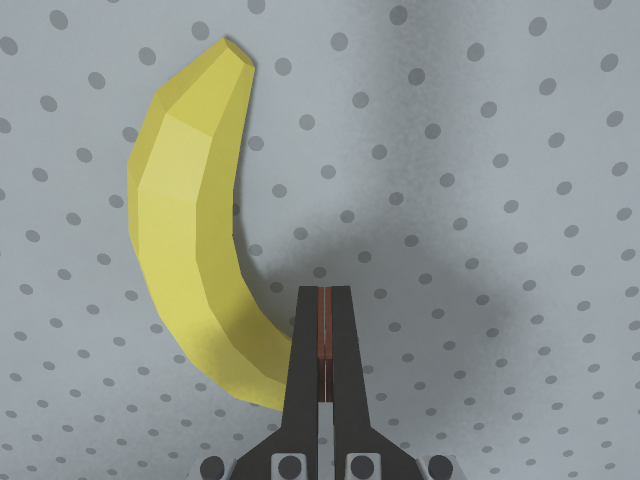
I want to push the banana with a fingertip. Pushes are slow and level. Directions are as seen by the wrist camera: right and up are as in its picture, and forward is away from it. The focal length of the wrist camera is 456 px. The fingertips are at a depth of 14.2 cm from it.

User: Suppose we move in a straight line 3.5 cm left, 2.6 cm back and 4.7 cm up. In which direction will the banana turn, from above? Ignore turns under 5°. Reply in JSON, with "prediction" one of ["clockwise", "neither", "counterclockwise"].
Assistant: {"prediction": "counterclockwise"}
